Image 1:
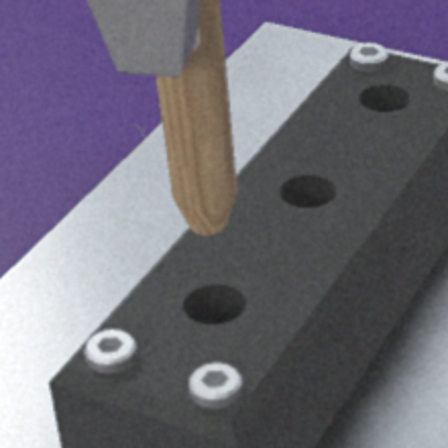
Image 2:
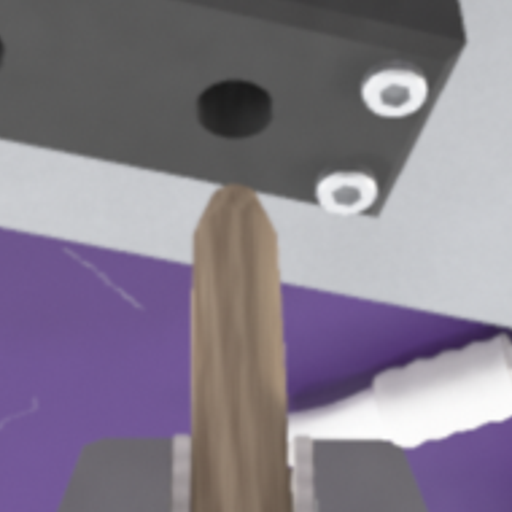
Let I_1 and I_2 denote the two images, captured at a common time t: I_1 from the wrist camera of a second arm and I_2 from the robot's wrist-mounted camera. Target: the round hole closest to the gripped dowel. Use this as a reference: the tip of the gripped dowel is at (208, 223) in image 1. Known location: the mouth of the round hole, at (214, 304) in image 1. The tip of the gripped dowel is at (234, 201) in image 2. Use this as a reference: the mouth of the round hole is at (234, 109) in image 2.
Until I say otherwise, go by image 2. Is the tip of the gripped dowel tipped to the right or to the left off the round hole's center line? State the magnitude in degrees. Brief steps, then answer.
Tip at (234, 201)
30 mm back along its center line: (241, 502)
If it were straight, that would be at (232, 497)
The difference has a component of 9.5 px to the right
At about 13.51 px/mm, that's 9.5 / 13.51 = 0.7 mm
Its rear end leans asin(0.7 / 30) = 1° that way, so its tip points to the left
So: Left, 1°
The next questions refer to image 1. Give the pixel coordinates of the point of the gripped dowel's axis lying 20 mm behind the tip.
(191, 72)
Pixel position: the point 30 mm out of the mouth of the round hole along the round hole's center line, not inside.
(197, 88)
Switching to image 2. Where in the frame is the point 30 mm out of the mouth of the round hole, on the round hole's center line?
(233, 363)
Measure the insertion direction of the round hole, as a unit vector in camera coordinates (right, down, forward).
[0.00, -0.62, 0.78]
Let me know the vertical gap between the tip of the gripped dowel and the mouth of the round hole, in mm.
12.1 mm
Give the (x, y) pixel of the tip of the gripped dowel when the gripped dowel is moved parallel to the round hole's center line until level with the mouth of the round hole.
(234, 109)
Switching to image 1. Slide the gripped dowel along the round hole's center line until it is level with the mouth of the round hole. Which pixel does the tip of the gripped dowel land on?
(214, 304)
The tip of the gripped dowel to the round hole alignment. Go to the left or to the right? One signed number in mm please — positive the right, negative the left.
0.0
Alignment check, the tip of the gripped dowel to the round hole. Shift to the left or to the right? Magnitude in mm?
0.0 mm
